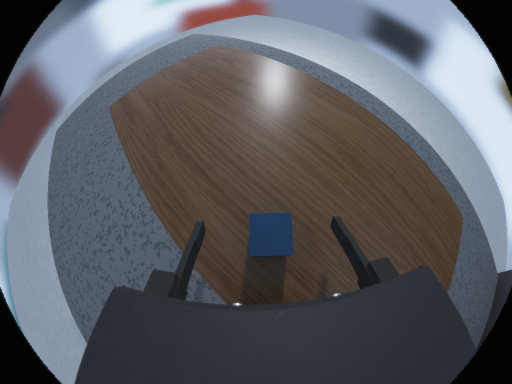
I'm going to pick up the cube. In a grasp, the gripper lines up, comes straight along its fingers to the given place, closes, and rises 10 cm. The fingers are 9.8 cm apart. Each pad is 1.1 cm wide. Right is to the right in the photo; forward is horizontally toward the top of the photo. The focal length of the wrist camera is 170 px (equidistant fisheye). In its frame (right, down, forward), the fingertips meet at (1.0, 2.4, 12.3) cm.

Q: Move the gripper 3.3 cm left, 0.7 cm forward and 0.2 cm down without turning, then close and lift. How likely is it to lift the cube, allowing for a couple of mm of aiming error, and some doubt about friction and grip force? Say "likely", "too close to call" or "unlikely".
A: too close to call
